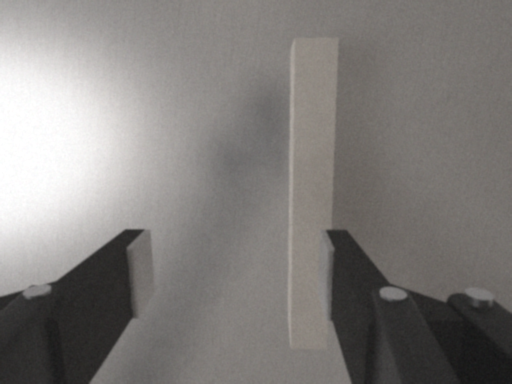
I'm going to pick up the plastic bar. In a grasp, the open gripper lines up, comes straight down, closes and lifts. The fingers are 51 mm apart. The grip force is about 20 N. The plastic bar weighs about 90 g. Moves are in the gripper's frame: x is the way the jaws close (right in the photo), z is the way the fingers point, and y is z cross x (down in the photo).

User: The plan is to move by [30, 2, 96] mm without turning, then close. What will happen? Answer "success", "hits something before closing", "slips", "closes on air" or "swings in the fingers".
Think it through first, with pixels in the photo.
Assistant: Open fingertips: [258, 195] and [350, 195]
Their height above the table: 11 mm
Way in: clear.
The fingers overlap it by 21 mm from their tips.
Width at the pads: 19 mm
Once gripped, the pads press on it head-on.
Weight: about 90 g
Center of mass: [308, 200], 2 mm horizontally from the middle of where it's gripped
The pads can hold that.
Answer: success

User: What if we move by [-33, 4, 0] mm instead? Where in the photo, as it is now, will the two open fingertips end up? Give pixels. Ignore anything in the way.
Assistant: [49, 270] and [211, 271]

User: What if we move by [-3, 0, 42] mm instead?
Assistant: [175, 220] and [297, 220]

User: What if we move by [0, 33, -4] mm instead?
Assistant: [156, 363] and [317, 366]

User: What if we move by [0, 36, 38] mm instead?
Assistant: [185, 302] and [304, 303]

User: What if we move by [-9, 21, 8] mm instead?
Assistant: [139, 307] and [288, 309]

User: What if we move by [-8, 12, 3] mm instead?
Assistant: [134, 291] and [292, 292]

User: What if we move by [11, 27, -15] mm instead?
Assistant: [183, 370] and [363, 373]

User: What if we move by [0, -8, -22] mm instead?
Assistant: [124, 267] and [331, 268]
